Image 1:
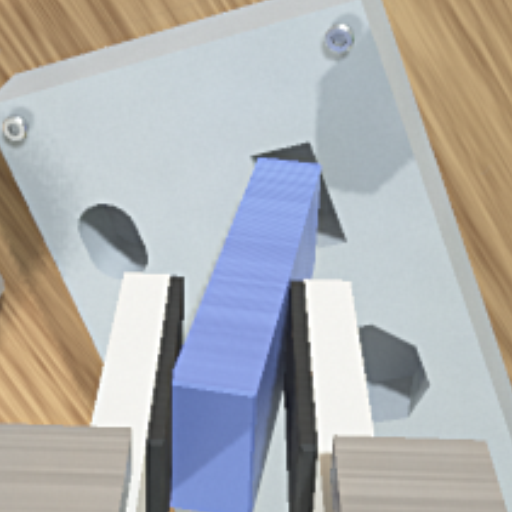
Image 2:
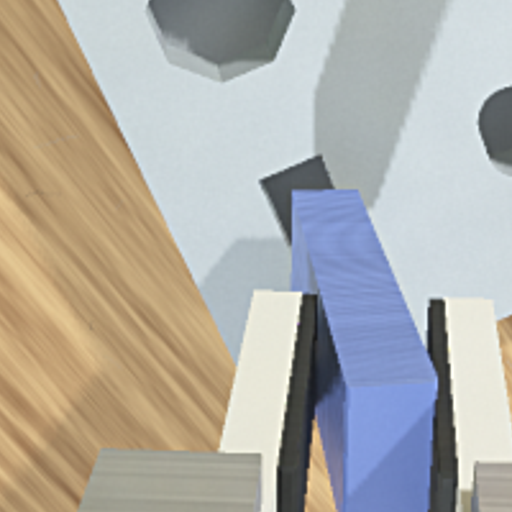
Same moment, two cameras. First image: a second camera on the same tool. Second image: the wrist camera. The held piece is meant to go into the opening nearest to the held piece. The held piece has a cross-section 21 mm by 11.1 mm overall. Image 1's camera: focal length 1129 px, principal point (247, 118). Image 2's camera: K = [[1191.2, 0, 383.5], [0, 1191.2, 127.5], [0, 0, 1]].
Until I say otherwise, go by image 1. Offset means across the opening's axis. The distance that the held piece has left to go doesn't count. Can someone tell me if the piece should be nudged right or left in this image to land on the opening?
It should be nudged right.

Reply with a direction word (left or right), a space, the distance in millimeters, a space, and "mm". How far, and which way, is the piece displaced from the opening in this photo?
left 1.2 mm

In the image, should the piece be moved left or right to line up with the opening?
Right

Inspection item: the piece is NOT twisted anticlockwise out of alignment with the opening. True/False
True

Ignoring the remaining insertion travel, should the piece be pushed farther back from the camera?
Yes.

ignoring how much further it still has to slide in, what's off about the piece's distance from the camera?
it's too close
